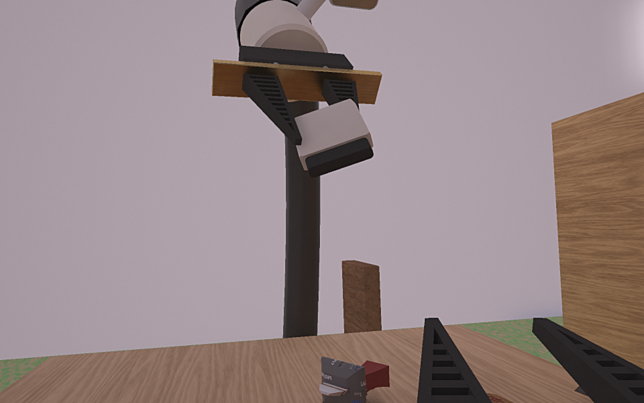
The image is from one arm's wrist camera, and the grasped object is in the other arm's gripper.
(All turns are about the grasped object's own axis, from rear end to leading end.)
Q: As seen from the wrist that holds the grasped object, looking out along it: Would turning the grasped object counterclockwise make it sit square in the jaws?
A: Yes
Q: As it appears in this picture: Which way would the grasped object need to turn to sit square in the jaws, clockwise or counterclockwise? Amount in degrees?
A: Clockwise, 26 degrees
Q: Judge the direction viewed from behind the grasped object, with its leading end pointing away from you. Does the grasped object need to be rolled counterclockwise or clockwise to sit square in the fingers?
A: Counterclockwise
